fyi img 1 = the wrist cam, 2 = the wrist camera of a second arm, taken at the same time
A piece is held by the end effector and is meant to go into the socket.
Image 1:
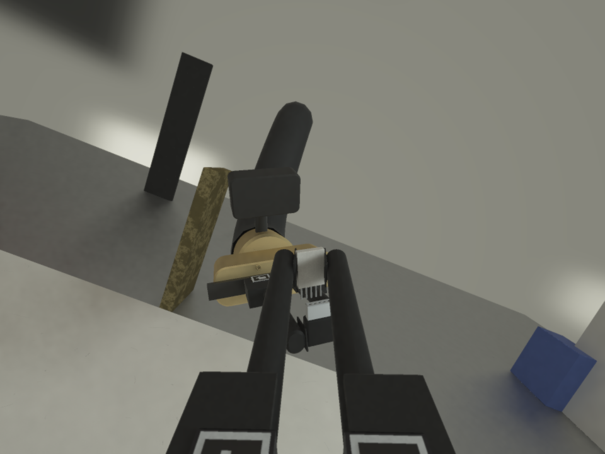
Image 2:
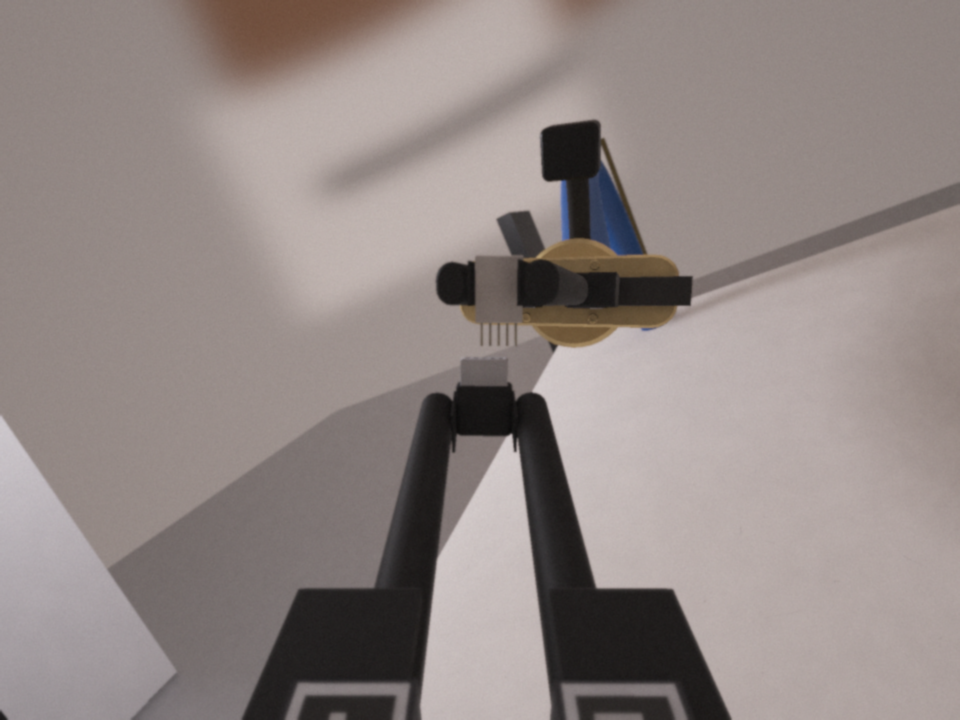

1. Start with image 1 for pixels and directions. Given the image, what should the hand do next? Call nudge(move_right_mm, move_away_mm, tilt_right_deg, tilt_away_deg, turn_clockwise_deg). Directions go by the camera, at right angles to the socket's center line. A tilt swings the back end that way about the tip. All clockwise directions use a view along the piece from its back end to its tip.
nudge(4.1, 1.3, 0, 0, 0)
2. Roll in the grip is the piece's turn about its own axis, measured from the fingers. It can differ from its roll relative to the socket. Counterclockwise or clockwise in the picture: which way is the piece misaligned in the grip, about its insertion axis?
counterclockwise
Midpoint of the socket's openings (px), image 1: (319, 302)
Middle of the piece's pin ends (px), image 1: (311, 297)
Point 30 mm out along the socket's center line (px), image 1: (318, 248)
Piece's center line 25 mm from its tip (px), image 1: (309, 252)
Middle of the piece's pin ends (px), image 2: (498, 345)
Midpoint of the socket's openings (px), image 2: (484, 358)
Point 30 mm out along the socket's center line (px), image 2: (484, 256)
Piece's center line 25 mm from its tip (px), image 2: (499, 260)
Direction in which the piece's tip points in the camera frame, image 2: [0.00, 0.97, 0.22]
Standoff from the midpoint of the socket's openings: 3.8 mm
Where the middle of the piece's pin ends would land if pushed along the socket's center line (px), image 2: (498, 358)
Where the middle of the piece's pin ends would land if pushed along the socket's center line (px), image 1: (311, 303)
